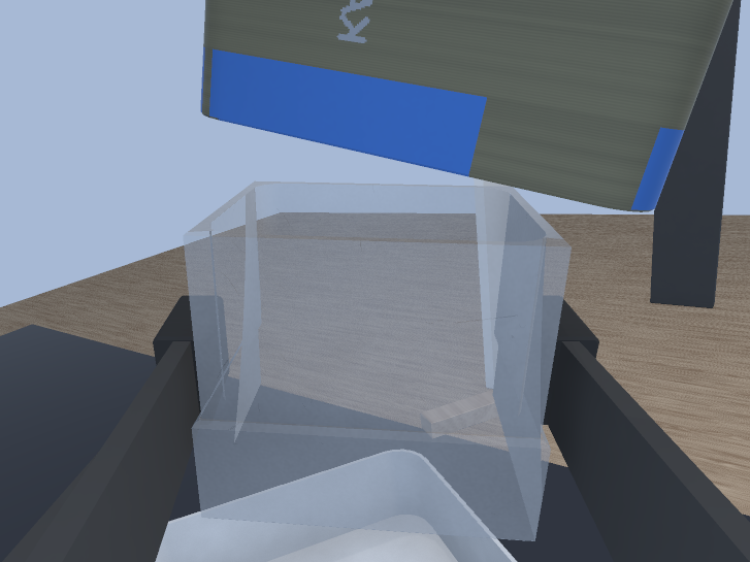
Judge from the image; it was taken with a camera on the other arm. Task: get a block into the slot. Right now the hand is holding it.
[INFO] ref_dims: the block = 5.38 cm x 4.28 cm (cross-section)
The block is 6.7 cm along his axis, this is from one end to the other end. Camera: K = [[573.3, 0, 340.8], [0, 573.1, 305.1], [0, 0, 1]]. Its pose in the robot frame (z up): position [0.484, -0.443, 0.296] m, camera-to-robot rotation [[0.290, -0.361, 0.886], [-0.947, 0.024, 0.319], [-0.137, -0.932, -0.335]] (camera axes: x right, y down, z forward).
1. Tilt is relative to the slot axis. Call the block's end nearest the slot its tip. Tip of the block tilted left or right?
Left
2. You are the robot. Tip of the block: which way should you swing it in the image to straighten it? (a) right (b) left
a
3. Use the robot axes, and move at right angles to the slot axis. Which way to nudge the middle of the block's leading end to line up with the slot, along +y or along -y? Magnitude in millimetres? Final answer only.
+y, 14 mm
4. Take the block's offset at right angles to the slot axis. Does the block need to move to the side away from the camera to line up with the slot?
Yes
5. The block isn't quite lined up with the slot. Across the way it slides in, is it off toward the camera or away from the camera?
toward
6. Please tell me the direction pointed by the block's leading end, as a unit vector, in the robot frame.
[-0.01, 0.29, -0.96]
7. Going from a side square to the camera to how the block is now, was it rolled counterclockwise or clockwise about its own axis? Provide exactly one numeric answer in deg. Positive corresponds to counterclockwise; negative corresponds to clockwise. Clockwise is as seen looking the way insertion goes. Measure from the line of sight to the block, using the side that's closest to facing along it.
-15
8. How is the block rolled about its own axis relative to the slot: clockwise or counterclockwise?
Clockwise
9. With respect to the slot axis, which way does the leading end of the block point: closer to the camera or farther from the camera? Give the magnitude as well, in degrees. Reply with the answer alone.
Farther, 1°
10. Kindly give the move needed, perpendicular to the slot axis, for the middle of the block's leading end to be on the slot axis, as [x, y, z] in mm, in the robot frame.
[25.2, 14.4, 2.1]
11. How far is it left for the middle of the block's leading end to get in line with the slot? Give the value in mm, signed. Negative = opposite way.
10
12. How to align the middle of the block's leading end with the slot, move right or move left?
Left
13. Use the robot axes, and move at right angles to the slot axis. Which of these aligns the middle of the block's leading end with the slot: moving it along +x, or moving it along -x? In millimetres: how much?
+x, 25 mm
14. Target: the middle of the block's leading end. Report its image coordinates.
[440, 144]
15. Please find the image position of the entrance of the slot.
[377, 206]
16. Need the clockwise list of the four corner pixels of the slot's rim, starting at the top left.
[198, 232], [260, 182], [505, 188], [555, 243]
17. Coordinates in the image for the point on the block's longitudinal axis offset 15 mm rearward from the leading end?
[465, 24]
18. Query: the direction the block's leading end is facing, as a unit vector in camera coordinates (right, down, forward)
[-0.15, 0.90, 0.40]
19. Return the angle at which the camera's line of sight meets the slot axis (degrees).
78°
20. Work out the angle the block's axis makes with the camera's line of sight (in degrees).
83°
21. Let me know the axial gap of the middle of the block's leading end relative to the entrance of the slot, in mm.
15 mm
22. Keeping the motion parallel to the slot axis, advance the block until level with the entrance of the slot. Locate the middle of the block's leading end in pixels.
[433, 248]
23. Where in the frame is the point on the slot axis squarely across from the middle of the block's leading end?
[379, 125]
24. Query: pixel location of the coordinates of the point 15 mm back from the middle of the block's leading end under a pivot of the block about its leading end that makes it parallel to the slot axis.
[448, 23]
